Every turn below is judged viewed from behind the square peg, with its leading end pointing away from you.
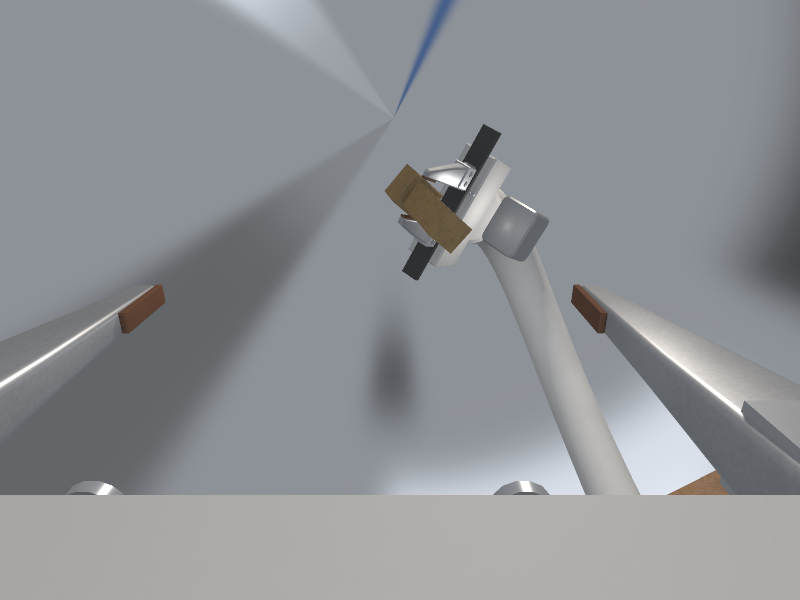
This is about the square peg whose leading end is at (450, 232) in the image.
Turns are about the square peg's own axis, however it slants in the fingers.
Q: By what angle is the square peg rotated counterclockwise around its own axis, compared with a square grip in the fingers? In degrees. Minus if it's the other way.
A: 13
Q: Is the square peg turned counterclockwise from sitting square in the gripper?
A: Yes
